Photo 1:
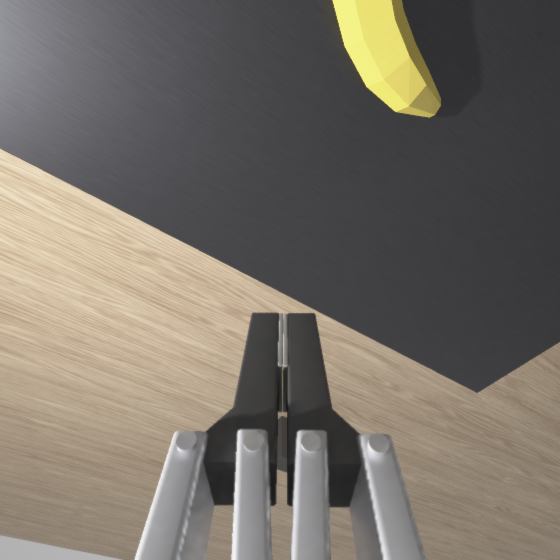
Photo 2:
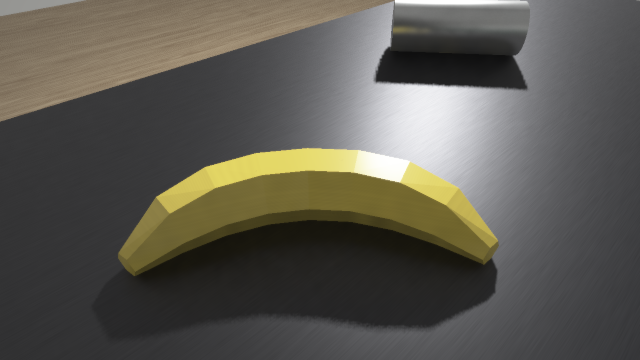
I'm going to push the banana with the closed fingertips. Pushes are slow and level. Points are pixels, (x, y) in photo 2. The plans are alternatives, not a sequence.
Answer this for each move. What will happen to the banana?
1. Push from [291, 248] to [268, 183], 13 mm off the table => It slides, and turns clockwise by about 20° (seen from above).
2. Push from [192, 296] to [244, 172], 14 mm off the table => It slides, and turns clockwise by about 35° (seen from above).
